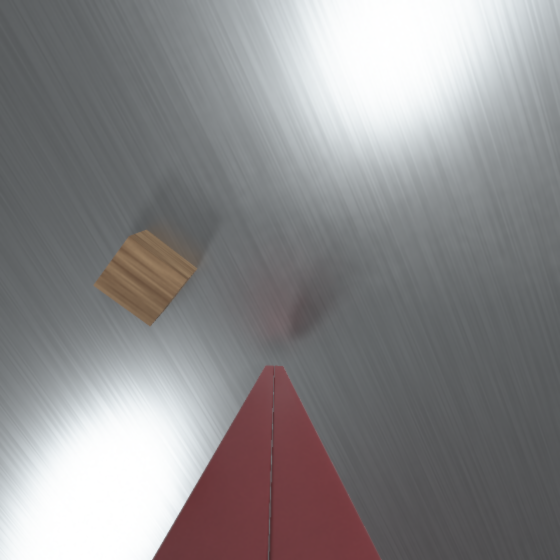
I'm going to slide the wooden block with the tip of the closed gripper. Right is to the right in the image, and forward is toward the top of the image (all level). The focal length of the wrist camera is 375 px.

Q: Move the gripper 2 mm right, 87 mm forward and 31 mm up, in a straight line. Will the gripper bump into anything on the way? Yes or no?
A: No

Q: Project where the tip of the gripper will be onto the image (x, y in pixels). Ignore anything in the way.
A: (279, 87)

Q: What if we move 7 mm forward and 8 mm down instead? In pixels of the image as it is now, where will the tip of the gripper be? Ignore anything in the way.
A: (274, 347)
